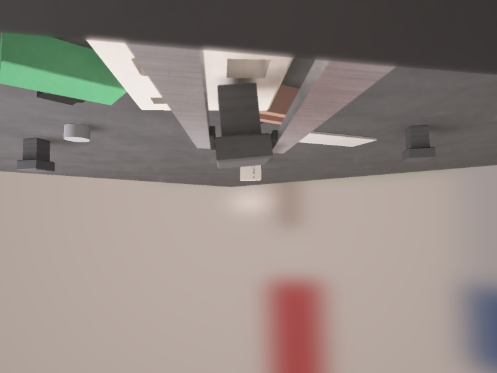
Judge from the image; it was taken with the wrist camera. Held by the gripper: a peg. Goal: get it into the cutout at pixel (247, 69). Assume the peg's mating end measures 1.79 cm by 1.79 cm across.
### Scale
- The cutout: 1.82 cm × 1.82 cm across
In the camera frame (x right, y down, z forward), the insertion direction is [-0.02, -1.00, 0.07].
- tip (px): x=235, y=90
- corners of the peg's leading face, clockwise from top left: x=218, y=85, x=255, y=82, x=251, y=95, x=218, y=97
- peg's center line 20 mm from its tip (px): x=239, y=131
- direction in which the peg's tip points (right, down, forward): [-0.10, -0.99, 0.04]
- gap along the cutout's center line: 4.4 mm
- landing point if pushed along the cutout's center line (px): x=235, y=81
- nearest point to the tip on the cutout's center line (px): x=247, y=79
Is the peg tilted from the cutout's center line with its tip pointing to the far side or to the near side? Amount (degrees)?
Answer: near side, 1 deg
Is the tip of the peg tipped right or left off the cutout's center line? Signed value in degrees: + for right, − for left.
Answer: -4
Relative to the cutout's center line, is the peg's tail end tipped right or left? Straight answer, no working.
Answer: right
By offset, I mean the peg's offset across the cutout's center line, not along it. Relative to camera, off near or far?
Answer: Far
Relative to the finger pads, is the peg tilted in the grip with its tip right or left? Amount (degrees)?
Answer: left, 8 deg
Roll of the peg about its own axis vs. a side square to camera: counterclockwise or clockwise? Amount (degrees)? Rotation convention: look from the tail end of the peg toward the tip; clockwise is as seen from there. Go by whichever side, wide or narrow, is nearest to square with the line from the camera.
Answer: clockwise, 5 deg
